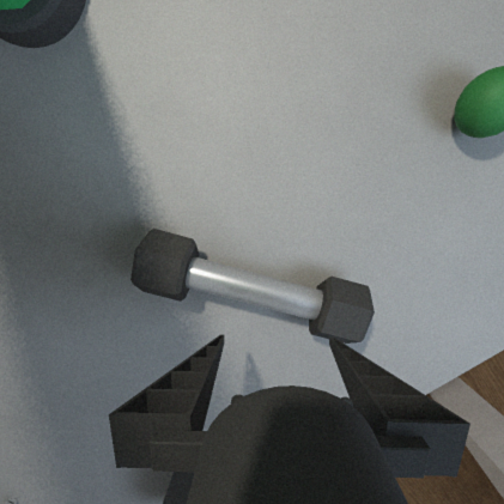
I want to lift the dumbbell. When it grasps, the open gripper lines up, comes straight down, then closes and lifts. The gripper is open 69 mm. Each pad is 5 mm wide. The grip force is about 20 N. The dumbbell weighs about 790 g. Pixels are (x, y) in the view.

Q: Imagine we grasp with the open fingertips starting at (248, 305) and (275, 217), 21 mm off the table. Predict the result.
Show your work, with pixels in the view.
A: Way in: clear.
The fingers overlap it by 12 mm from their tips.
Width at the pads: 23 mm
Once gripped, the pads press on it head-on.
Weight: about 790 g
Center of mass: (254, 288), 1 mm horizontally from the middle of where it's gripped
The pads can hold that.
Answer: It's held firmly, and lifts cleanly.
